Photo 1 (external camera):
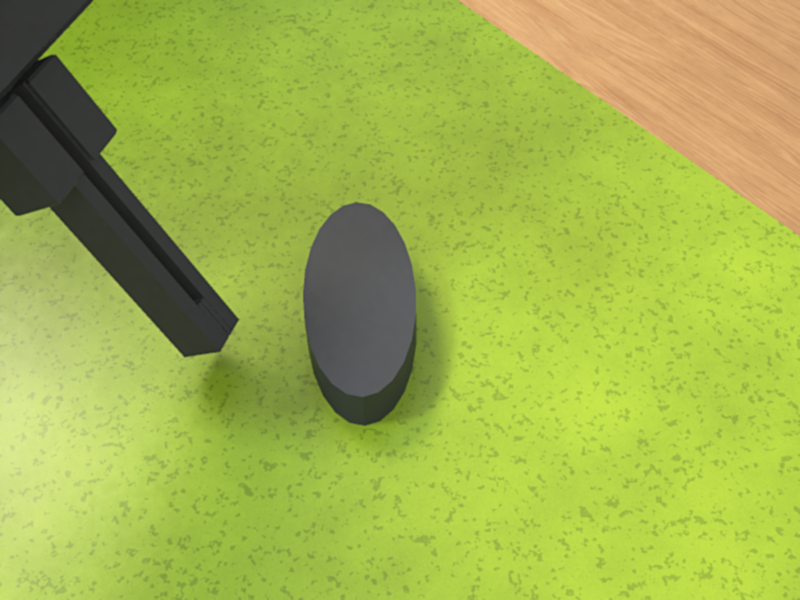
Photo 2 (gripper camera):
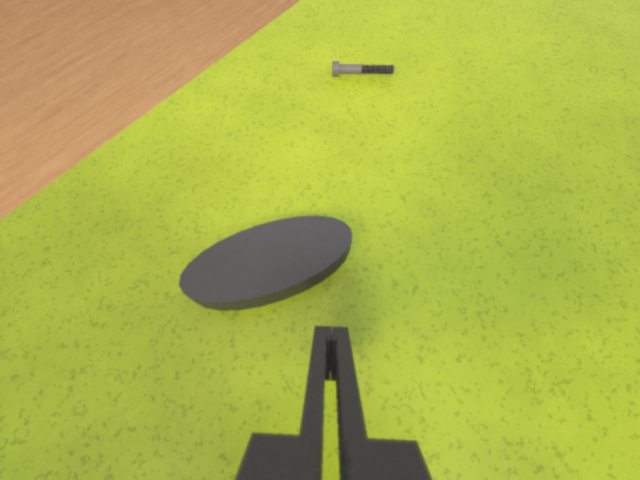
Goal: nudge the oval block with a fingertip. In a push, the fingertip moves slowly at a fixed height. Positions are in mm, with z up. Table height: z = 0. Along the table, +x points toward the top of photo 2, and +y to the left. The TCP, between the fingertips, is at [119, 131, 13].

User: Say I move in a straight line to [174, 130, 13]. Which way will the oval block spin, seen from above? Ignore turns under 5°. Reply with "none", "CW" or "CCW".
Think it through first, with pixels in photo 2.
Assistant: The push goes from [330, 344] to [331, 246].
In photo 2, it goes mostly up.
The center of mass is at [271, 262].
The push's line passes right of the center of mass.
Pushing up, right of the center of mass, turns it counterclockwise.
Answer: CCW
